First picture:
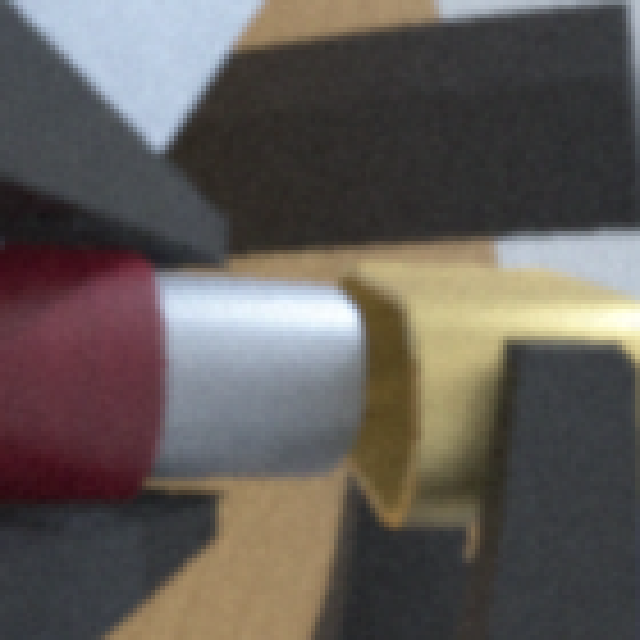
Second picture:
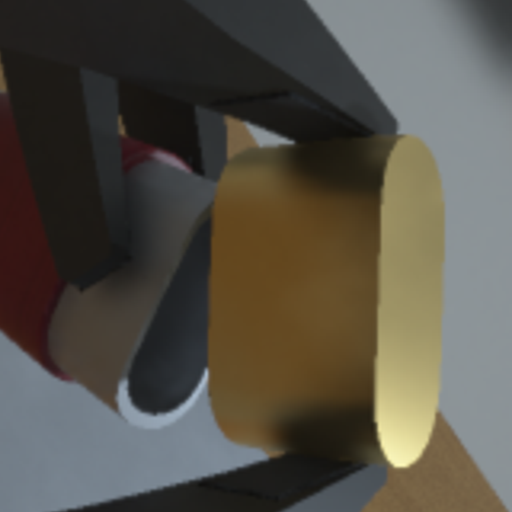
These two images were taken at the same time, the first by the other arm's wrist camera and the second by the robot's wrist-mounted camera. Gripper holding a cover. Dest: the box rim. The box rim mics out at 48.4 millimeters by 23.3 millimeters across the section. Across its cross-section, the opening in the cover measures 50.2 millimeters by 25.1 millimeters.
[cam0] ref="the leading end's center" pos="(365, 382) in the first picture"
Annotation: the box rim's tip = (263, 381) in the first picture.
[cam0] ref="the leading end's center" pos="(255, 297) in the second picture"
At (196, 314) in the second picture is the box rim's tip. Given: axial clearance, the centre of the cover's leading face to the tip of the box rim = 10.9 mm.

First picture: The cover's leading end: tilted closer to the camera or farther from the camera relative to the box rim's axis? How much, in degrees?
farther, 21.2°
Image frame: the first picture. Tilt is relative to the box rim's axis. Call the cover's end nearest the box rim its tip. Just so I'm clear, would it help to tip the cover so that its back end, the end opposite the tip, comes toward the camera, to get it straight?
No
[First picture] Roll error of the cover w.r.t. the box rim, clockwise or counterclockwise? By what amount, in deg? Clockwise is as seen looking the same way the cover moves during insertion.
counterclockwise, 13.1°
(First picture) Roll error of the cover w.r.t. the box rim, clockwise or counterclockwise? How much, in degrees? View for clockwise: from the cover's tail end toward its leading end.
counterclockwise, 13.1°
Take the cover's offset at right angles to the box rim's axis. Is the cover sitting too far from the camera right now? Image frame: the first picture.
No
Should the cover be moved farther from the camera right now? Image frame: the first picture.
Yes
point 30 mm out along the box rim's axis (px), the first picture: (444, 386)
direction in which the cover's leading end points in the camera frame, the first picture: [-1.00, 0.00, -0.09]
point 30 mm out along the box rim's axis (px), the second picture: (316, 382)
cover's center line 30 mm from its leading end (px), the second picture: (412, 301)
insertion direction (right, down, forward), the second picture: [-0.80, -0.38, 0.46]
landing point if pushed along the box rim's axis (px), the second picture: (215, 276)
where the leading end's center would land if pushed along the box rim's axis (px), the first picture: (292, 380)
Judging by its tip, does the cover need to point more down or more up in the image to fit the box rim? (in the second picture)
up
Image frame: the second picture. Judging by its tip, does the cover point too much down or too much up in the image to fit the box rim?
down
